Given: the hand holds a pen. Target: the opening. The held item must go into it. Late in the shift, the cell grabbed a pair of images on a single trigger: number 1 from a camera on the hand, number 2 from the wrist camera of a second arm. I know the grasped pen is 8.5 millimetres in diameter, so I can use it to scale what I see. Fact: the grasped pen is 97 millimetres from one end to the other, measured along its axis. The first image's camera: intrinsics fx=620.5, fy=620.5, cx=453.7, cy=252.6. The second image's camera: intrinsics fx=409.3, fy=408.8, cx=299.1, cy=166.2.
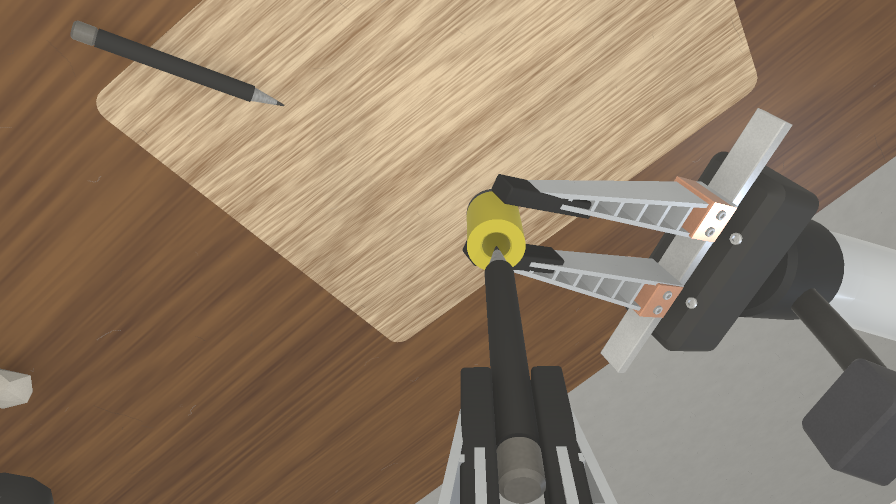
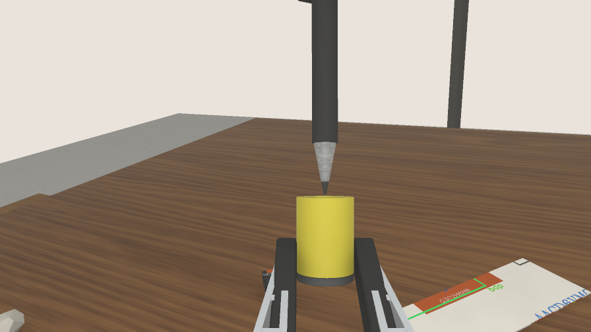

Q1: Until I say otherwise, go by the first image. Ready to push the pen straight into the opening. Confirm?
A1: Yes. It's lined up and straight, so slide it straight in.
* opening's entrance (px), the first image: [496, 246]
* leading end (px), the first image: [496, 247]
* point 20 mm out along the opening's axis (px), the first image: [499, 276]
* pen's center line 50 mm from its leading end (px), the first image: [506, 338]
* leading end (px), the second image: [325, 194]
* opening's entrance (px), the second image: [325, 196]
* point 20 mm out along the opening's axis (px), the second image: [324, 135]
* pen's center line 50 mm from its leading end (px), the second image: [324, 42]
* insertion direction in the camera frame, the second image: [0.00, 1.00, -0.03]
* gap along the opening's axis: 0.9 mm
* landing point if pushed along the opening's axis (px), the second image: [325, 196]
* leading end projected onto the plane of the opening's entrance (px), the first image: [496, 246]
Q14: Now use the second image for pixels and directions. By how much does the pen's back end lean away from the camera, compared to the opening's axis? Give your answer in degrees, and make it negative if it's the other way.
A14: 0.0
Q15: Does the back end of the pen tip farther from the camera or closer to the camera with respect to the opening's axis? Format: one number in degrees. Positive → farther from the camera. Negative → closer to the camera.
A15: 0.0
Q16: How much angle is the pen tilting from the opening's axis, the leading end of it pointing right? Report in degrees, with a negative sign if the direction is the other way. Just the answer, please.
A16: 0.0
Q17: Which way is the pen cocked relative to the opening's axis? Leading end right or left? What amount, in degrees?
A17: 0.0°
